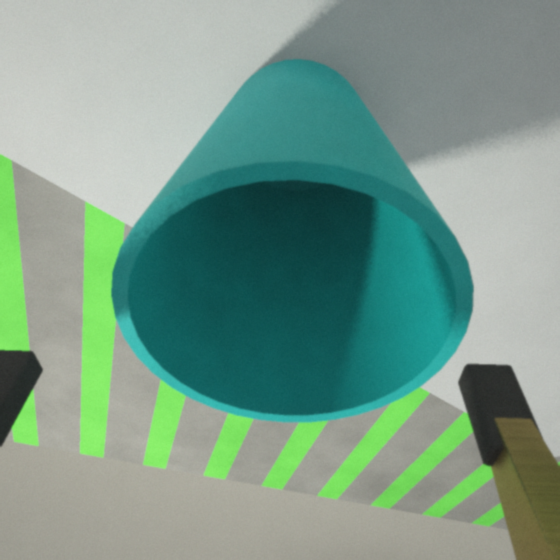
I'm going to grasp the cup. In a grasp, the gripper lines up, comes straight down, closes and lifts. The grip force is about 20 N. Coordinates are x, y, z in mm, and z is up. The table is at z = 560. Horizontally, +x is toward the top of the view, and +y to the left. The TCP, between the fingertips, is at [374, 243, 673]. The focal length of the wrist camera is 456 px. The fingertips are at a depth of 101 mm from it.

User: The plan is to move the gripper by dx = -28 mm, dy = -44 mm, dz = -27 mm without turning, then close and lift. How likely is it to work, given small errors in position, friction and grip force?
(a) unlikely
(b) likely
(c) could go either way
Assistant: a
